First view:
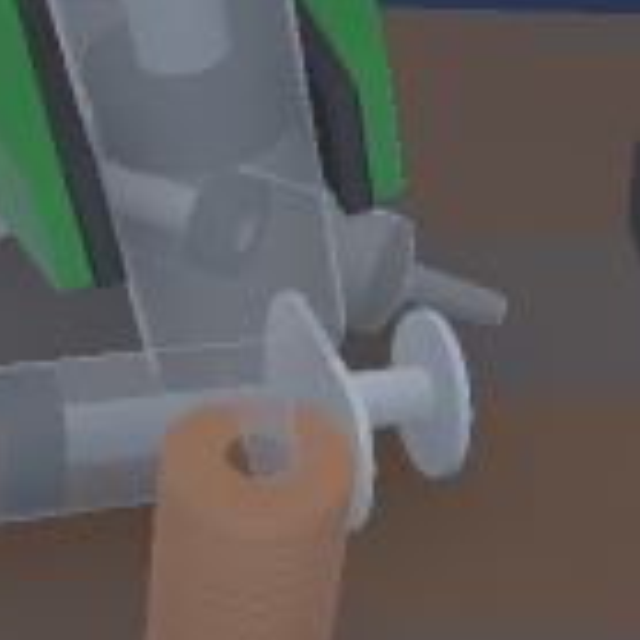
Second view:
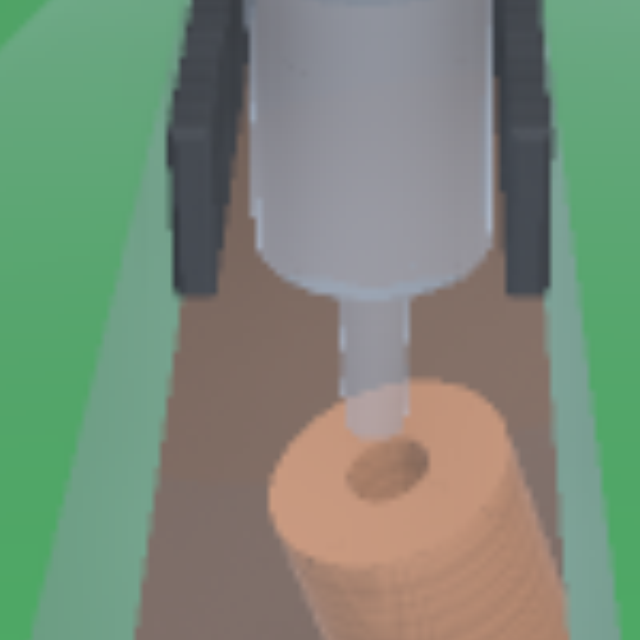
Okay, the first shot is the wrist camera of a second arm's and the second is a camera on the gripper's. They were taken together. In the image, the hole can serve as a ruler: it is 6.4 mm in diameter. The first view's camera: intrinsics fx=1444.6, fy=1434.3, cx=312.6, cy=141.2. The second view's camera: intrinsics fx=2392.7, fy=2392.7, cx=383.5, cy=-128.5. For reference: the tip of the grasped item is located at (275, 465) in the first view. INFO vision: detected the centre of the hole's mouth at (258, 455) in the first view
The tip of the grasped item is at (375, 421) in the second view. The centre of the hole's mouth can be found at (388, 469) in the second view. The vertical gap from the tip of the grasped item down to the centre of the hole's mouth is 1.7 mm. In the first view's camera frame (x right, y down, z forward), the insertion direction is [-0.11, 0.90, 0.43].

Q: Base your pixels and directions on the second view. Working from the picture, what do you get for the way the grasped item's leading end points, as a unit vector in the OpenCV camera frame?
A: [0.01, 0.91, 0.41]

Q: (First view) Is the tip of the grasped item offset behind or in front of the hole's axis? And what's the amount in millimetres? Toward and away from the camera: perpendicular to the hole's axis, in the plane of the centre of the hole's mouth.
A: in front, 3.2 mm

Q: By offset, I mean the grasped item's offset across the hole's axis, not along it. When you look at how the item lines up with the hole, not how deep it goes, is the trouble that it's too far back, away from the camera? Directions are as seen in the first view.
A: No

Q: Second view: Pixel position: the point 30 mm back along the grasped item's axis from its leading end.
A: (371, 73)

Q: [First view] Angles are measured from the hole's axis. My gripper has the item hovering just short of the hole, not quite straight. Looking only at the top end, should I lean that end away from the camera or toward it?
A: Away from the camera.

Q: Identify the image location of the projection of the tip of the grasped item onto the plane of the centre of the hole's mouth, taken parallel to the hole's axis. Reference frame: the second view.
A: (381, 437)

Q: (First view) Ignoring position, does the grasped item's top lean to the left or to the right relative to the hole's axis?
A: left

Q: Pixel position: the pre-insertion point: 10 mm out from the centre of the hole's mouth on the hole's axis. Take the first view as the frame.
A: (268, 368)

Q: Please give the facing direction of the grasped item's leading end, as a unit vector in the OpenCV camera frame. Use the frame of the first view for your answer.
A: [0.14, 0.81, 0.57]

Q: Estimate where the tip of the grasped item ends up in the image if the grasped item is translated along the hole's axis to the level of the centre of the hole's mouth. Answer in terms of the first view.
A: (273, 479)

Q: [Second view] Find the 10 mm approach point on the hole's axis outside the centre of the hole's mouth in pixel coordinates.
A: (349, 370)
